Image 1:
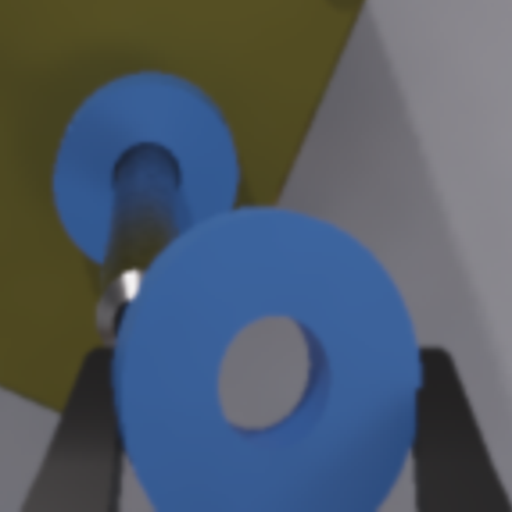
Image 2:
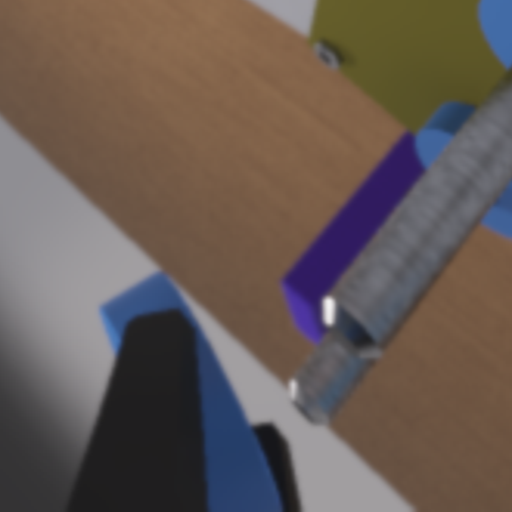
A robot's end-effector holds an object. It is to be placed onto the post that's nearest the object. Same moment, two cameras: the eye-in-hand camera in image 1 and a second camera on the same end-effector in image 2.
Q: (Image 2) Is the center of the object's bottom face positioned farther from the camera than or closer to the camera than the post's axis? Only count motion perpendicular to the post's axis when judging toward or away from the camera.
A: closer
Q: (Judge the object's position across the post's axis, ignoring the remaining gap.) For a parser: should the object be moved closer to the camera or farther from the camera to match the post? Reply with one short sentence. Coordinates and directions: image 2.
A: It should be moved farther from the camera.
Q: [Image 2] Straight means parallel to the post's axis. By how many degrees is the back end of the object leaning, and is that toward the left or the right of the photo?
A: 16°, toward the left.
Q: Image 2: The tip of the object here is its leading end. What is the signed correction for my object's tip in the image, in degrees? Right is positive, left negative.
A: -16°
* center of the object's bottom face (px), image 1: [256, 365]
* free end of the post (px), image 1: [138, 323]
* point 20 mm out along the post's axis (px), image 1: [130, 455]
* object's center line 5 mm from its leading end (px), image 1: [272, 378]
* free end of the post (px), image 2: [342, 340]
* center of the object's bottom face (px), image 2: [216, 389]
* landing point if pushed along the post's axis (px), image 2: [307, 278]
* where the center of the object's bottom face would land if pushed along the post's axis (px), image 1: [245, 298]
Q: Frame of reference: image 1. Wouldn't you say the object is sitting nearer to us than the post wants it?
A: Yes
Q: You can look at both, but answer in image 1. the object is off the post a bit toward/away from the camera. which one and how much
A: toward, 1.0 mm
